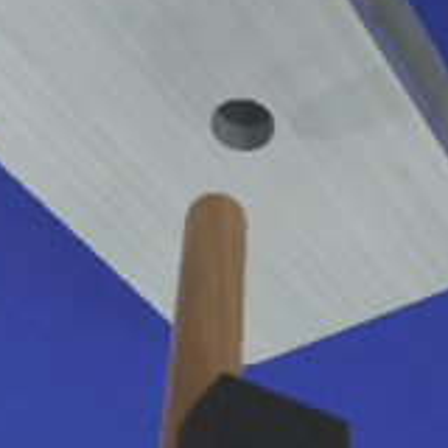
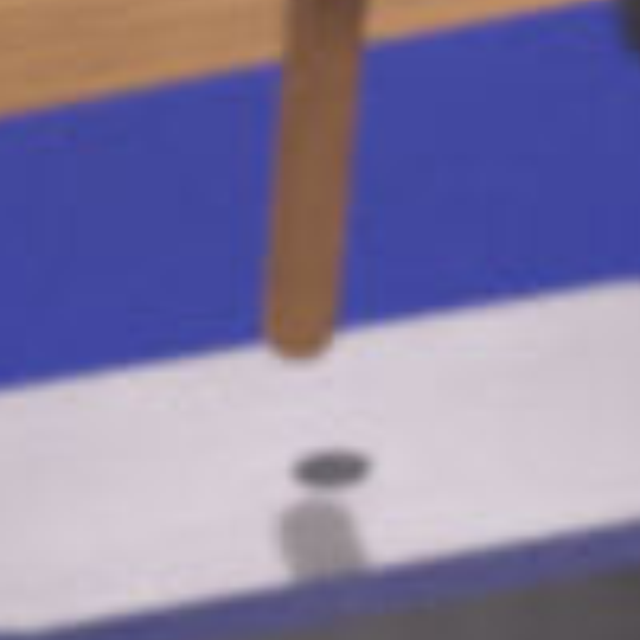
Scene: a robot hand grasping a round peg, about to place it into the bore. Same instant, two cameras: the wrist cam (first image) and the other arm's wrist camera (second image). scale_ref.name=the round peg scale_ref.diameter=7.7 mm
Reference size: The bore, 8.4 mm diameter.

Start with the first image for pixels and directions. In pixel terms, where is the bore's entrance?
(242, 125)

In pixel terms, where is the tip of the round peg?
(217, 207)

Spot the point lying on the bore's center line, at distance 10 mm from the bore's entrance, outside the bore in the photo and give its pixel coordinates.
(239, 177)

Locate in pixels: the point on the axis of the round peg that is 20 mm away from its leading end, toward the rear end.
(210, 304)

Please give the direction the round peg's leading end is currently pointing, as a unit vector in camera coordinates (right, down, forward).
[-0.06, -0.69, 0.72]

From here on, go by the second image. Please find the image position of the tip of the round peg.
(296, 357)

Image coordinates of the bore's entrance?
(331, 469)

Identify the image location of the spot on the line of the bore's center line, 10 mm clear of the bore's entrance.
(324, 383)

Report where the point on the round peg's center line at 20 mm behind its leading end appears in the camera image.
(311, 184)

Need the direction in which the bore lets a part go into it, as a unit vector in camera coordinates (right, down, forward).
[0.11, 0.88, 0.46]

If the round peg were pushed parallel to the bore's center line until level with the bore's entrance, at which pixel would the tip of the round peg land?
(304, 453)

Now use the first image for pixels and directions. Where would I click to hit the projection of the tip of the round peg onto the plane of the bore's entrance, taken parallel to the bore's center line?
(222, 149)

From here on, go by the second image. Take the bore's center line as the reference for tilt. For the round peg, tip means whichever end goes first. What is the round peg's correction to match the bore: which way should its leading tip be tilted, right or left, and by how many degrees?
Right, 9 degrees

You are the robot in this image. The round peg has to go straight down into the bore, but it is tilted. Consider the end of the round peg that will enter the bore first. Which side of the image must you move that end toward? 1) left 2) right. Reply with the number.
2

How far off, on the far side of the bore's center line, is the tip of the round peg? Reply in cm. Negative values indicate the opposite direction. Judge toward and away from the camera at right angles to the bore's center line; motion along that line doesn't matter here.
+0.40

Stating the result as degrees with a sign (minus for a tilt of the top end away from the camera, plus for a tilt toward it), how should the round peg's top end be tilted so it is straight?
-5°

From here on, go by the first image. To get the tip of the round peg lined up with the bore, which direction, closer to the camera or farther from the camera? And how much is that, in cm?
0.42 cm closer
